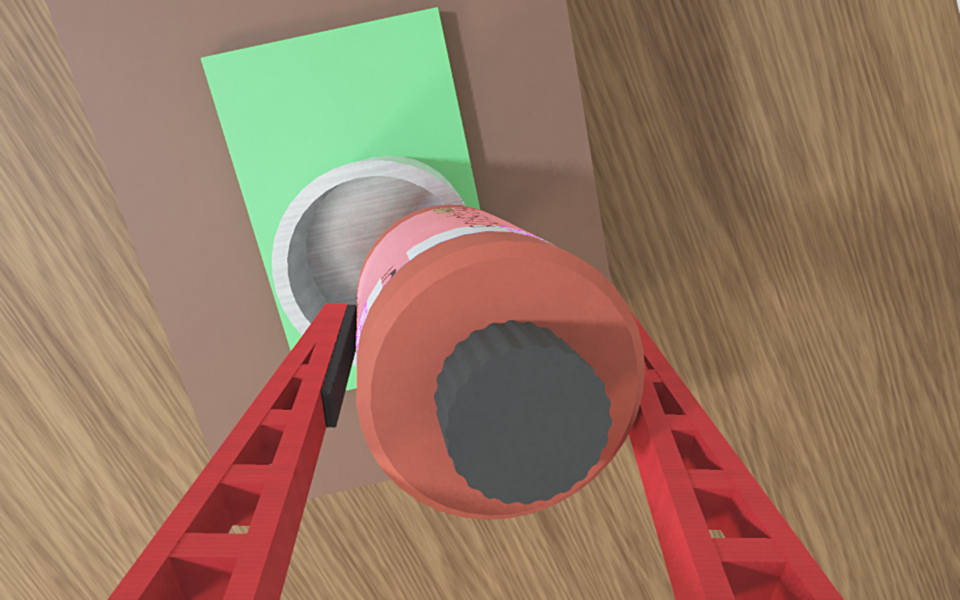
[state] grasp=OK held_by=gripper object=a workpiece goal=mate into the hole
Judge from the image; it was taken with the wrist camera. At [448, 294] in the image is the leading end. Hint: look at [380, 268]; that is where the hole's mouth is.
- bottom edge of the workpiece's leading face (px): [449, 371]
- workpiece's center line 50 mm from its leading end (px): [488, 359]
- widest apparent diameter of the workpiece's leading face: 163 px
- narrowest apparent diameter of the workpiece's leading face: 156 px
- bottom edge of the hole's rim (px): [383, 355]
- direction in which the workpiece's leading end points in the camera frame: [-0.18, -0.24, 0.95]
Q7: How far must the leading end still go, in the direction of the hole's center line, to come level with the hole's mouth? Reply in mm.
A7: Hard to tell from nearly end-on: about 12 to 31 mm. A side view would help.
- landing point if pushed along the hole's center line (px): [445, 276]
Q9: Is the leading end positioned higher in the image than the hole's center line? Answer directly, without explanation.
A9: no
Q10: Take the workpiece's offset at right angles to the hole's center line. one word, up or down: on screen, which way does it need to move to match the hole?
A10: up
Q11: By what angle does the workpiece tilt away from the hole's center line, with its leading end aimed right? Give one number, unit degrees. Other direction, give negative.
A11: -6
